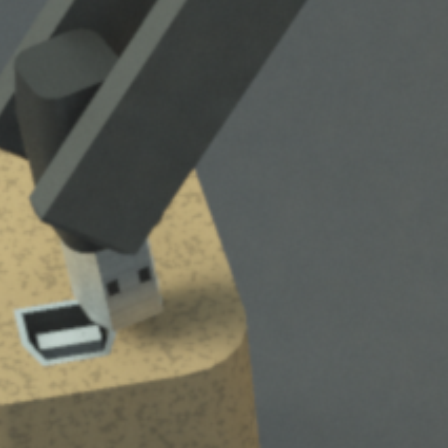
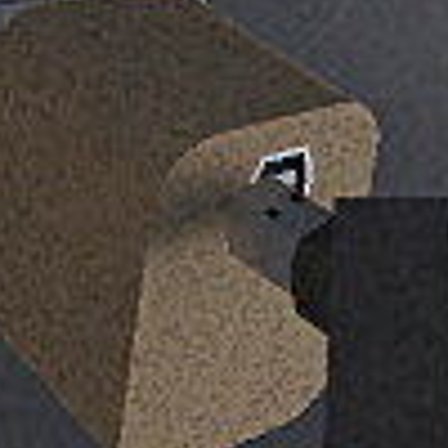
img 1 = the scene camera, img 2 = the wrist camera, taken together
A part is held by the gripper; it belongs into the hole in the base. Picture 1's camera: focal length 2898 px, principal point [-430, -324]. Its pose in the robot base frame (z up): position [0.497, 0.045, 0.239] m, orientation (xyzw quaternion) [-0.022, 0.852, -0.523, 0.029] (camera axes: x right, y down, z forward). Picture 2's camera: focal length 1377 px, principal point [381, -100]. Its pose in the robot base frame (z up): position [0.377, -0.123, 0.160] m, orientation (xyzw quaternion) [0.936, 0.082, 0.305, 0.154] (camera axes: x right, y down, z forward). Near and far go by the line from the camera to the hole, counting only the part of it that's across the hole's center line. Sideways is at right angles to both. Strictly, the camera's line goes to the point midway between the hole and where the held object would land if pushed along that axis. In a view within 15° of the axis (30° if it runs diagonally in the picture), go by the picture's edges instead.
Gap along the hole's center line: 2.4 mm
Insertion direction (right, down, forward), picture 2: [-0.67, -0.33, 0.66]

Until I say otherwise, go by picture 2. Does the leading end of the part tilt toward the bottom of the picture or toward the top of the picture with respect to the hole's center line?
Down
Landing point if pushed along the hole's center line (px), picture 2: [238, 198]
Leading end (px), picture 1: [123, 303]
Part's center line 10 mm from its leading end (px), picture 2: [312, 249]
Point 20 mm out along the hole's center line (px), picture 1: [46, 177]
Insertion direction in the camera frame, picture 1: [0.19, 0.87, 0.45]

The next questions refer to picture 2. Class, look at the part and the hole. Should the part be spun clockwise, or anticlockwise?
clockwise

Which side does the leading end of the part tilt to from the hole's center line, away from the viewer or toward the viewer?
Toward
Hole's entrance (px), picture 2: [279, 186]
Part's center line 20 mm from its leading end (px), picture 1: [87, 152]

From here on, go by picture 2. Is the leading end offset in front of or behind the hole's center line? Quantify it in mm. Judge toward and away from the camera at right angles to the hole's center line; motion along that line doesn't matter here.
4.6 mm in front

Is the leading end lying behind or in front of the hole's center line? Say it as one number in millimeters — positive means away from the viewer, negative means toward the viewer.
-4.6
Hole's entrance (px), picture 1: [68, 331]
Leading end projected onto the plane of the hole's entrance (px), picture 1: [125, 321]
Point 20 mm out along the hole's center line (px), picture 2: [393, 272]
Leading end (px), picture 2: [251, 208]
